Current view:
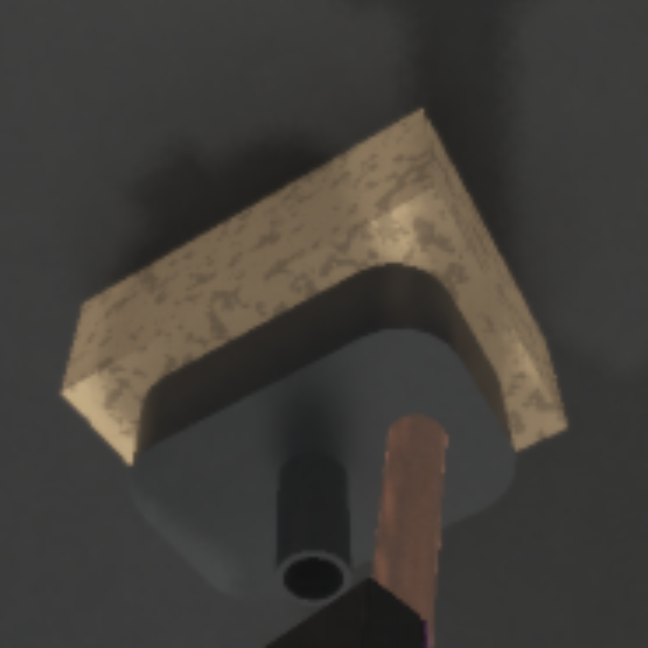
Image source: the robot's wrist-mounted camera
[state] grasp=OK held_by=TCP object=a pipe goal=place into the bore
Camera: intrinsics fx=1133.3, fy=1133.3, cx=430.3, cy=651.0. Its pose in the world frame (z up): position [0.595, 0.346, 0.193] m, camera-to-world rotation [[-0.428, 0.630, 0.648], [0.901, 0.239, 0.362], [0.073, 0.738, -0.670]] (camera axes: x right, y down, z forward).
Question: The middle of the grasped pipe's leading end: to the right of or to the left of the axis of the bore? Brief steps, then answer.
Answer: Tip at x=417, y=437, bore at x=313, y=579
Gap along the axis ≈ 11.9 mm
Pushed straight in, it lands at x=411, y=380
Its miss has a component of 106.1 px to the right
Scale that way ≈ 7.22 px/mm
Offset = 106.1 / 7.22 = 14.7 mm
Answer: Right

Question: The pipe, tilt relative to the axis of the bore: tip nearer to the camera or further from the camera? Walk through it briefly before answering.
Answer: If it were straight, the pipe would be seen about 37° from end-on
It's seen about 43° from end-on
Its tail end leans 43 - 37 = 6° further from the camera, so its tip points nearer to the camera
Answer: Nearer

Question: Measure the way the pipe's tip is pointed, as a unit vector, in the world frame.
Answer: [-0.15, 0.07, -0.99]

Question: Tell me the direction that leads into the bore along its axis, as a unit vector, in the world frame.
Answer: [0.00, 0.00, -1.00]

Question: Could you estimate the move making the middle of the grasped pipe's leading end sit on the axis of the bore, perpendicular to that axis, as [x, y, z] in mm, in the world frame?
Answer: [37.4, 1.1, 0.0]

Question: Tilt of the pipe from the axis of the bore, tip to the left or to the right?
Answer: Right

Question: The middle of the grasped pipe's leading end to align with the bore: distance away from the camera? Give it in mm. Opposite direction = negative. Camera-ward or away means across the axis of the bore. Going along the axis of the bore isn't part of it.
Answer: 34.4

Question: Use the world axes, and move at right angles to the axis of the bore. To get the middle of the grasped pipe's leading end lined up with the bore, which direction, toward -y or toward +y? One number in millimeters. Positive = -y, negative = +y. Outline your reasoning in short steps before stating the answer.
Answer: Move to the right ≈ -14.7 mm, along [-0.42, 0.91, 0.00]
Move further from the camera ≈ 34.4 mm, along [0.91, 0.42, 0.00]
y: -14.7 × 0.91 + 34.4 × 0.42 = 1.1 mm
Answer: -1.1

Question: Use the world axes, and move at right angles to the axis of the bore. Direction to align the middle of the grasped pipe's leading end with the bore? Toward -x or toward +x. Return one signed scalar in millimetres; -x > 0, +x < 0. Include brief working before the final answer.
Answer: Move to the right ≈ -14.7 mm, along [-0.42, 0.91, 0.00]
Move further from the camera ≈ 34.4 mm, along [0.91, 0.42, 0.00]
x: -14.7 × -0.42 + 34.4 × 0.91 = 37.5 mm
Answer: -37.5
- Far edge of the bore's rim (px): x=315, y=600
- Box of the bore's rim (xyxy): [283, 557, 343, 600]
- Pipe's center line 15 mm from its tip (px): x=408, y=529
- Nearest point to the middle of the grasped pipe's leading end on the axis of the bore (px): x=314, y=637
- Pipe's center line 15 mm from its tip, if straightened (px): x=425, y=519
